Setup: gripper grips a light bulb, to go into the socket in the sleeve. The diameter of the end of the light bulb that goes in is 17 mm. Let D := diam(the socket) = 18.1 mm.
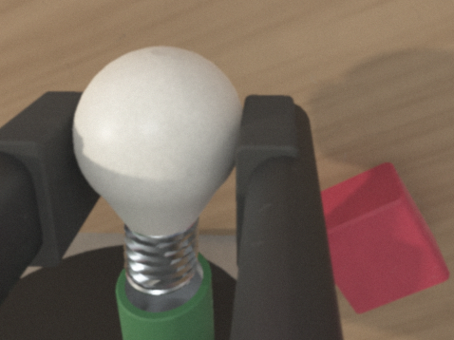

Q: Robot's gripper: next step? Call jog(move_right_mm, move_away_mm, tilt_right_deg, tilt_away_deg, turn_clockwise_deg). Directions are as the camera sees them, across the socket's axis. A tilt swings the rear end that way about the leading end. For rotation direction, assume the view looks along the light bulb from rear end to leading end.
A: jog(0.4, -1.3, -5, -1, 0)
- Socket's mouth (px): [164, 278]
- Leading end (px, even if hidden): [161, 268]
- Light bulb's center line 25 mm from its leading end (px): [162, 179]
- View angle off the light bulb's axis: 45 degrees
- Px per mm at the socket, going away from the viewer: 3.4
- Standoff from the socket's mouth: 1.9 mm
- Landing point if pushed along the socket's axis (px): [162, 274]
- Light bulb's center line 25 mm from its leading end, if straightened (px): [153, 181]
